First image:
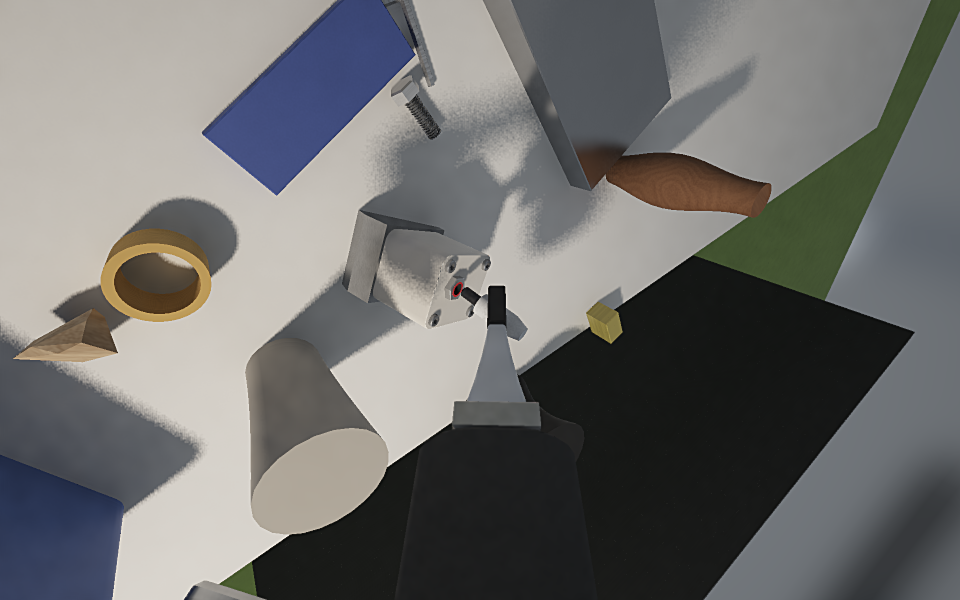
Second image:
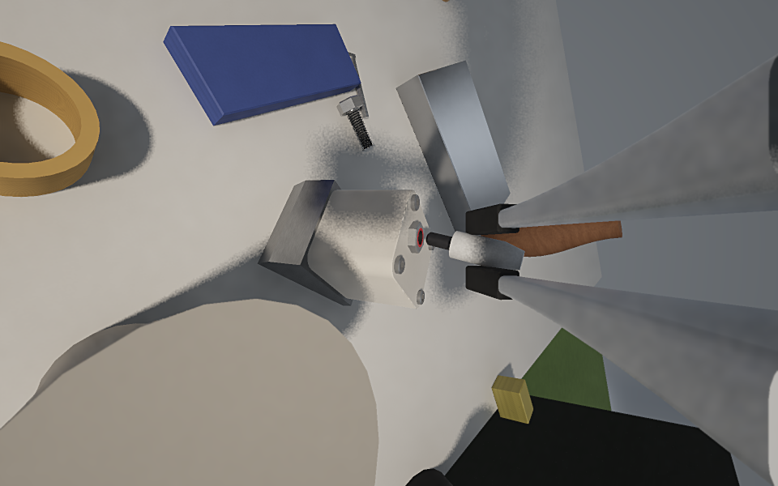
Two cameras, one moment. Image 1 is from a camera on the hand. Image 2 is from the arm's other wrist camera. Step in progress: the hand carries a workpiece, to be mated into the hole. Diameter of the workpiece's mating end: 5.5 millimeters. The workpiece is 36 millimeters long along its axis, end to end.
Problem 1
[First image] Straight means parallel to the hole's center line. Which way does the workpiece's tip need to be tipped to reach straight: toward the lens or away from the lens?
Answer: Away from the lens, by 5°.
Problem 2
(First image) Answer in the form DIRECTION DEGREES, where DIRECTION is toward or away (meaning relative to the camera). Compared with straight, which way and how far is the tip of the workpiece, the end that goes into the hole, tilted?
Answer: toward 5
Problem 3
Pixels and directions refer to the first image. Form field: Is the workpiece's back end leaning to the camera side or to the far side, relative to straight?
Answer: The back end leans 5° to the far side.
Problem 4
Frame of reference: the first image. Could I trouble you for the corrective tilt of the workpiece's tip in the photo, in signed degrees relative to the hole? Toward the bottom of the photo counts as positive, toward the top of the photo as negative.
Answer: +9°
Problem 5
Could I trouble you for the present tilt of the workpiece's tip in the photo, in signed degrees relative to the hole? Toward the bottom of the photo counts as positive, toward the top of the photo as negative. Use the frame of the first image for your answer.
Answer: -9°
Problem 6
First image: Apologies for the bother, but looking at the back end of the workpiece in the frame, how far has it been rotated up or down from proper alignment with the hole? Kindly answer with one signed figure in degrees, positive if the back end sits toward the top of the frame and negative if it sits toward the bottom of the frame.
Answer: -9°
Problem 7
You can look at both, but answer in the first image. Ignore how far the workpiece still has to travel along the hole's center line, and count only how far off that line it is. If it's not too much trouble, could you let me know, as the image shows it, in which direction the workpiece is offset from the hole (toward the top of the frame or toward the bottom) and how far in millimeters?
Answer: Toward the top of the frame, 0.8 mm
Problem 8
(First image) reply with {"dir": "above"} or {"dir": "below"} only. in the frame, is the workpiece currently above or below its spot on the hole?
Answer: {"dir": "above"}
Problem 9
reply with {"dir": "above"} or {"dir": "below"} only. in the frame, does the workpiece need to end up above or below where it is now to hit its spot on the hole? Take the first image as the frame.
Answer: {"dir": "below"}
